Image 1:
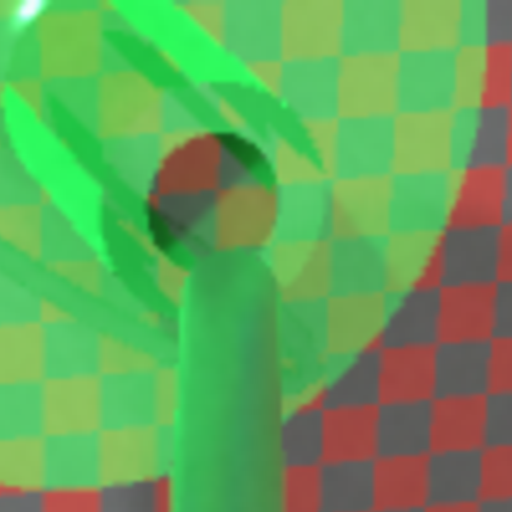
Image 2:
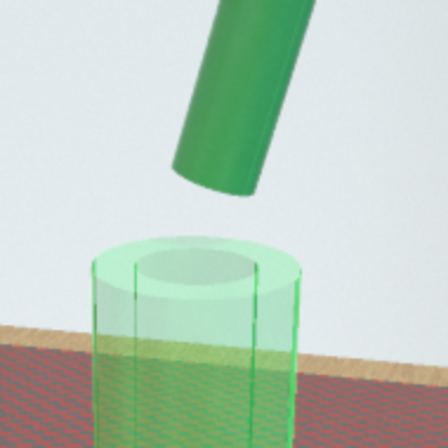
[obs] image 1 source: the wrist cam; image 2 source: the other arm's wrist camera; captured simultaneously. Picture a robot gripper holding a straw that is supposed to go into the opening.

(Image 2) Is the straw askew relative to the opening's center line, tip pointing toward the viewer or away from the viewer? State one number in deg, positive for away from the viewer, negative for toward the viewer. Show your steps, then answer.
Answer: If it were straight, the straw would be seen about 76° from end-on
It's seen about 76° from end-on
Its rear end leans 76 - 76 = 0°
Answer: 0
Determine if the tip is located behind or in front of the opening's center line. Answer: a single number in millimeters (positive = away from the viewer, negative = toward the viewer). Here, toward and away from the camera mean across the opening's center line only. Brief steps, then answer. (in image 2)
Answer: Image 2: tip at [213, 179], opening at [196, 266]
Image 1: tip at [231, 299], opening at [213, 204]
Let g be the gap along the axis, d the offset away from image 2's camera, and s the offset to the right in image 2
s ≈ 1.2 mm
In image 2 it looks 6.5 mm out along the axis: 0.96 g + 0.29 d = 6.5
In image 1 it looks 5.1 mm out along the axis: 0.36 g + 0.79 d - 0.5 s = 5.1
Solving: g = 5.3 mm, d = 4.8 mm
Answer: 4.8
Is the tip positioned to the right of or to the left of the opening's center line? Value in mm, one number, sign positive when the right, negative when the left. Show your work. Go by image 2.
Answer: Tip at [213, 179], opening at [196, 266]
Gap along the axis ≈ 5.4 mm
Pushed straight in, it lands at [211, 248]
Its miss has a component of 14.8 px to the right
Scale that way ≈ 12.8 px/mm
Offset = 14.8 / 12.8 = 1.2 mm
Answer: 1.2
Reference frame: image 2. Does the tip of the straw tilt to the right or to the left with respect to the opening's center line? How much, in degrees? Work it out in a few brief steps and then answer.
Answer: Tip at [213, 179]
10 mm back along its center line: [253, 47]
If it were straight, that would be at [216, 41]
The difference has a component of 36.9 px to the right
At about 13.46 px/mm, that's 36.9 / 13.46 = 2.7 mm
Its rear end leans asin(2.7 / 10) = 16° that way, so its tip points to the left
Answer: left, 16°
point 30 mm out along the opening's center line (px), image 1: [338, 335]
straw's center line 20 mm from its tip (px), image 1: [228, 409]
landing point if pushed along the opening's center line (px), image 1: [210, 276]
